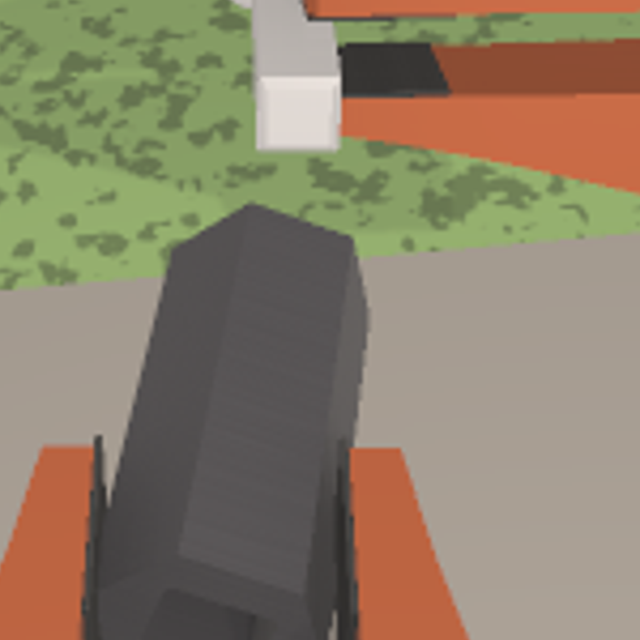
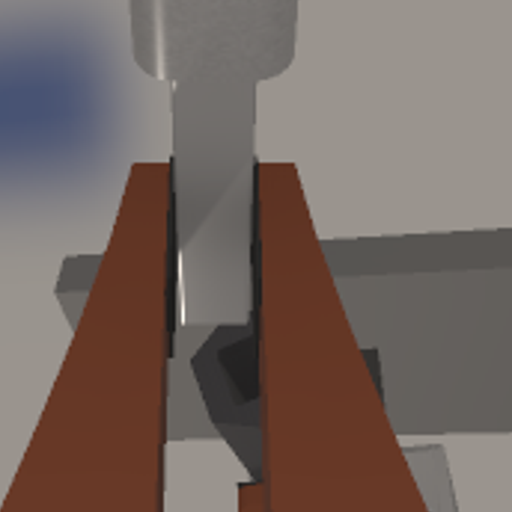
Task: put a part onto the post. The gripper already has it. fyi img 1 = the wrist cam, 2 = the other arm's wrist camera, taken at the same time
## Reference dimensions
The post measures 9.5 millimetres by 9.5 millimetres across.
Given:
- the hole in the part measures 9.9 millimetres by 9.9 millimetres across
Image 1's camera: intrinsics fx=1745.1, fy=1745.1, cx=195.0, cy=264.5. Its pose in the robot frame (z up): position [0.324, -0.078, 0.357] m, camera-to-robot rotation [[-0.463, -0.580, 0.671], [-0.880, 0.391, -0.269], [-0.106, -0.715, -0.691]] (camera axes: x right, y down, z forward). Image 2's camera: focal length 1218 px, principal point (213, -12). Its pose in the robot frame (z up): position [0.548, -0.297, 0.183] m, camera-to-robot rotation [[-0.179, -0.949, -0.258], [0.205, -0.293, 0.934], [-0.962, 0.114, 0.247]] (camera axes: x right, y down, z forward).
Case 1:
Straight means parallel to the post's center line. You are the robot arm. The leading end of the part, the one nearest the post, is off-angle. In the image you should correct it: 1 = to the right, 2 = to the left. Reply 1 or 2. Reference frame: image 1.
2

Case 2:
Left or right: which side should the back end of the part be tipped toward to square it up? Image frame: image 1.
Right

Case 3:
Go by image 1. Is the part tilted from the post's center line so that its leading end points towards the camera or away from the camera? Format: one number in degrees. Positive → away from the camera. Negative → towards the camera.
-13

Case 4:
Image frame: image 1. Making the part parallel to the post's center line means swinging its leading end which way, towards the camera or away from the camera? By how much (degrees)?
Away, 13 degrees

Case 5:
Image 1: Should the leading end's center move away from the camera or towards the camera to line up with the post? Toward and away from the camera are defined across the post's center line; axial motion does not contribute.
Towards

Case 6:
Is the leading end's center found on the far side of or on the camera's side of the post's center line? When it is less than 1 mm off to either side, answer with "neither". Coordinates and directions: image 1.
Far side

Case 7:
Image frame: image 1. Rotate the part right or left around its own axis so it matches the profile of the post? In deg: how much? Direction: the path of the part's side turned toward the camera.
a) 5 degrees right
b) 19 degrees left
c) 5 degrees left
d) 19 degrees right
b

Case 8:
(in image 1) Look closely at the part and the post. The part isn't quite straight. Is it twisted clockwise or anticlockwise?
clockwise
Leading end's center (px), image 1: (271, 280)
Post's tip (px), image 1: (299, 118)
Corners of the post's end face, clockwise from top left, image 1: (264, 86), (335, 86), (332, 150), (263, 150)
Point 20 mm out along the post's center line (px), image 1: (306, 199)
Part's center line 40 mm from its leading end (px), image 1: (213, 596)
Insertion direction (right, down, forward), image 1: [0.02, -0.49, 0.87]
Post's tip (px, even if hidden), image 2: (213, 299)
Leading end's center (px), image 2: (253, 366)
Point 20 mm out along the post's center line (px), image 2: (213, 368)
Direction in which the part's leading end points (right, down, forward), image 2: [-0.23, -0.59, -0.77]
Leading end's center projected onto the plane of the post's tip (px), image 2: (257, 277)
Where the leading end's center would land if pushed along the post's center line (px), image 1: (266, 168)

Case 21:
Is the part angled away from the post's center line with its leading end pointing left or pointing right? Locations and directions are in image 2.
Left

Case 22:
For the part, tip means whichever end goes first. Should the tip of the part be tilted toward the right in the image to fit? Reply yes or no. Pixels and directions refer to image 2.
yes
